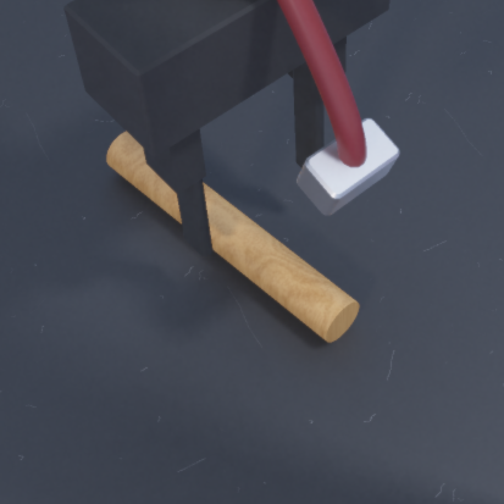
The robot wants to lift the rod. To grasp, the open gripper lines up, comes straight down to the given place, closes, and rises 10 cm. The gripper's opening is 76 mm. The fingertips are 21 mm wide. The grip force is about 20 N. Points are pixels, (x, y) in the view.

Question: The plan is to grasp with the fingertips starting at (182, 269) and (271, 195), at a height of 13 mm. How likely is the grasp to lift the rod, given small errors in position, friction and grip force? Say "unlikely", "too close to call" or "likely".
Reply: likely
